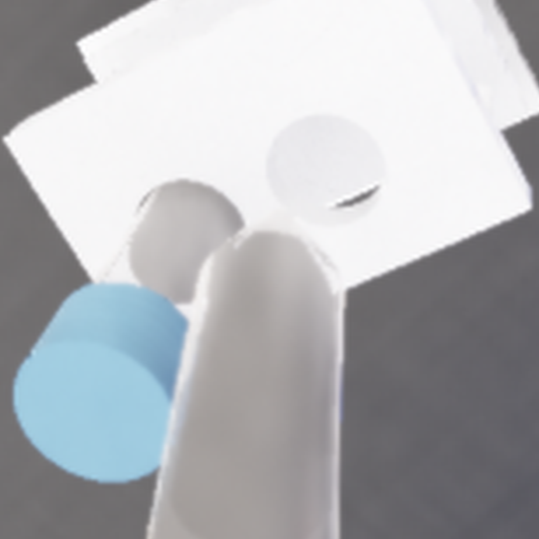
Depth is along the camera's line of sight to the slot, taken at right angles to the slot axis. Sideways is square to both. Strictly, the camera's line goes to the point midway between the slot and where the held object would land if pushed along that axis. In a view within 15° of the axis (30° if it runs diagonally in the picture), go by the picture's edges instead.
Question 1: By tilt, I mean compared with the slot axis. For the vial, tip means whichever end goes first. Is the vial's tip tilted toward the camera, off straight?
Yes.

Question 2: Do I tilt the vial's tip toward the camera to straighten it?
No.

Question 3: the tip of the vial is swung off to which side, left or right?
left

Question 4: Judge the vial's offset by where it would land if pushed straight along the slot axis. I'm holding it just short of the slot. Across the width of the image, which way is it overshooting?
To the left.

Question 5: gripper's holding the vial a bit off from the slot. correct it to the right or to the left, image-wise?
to the right

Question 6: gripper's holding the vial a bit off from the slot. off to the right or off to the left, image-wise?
to the left

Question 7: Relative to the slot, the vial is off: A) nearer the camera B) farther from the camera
A

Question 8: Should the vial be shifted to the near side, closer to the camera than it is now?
No
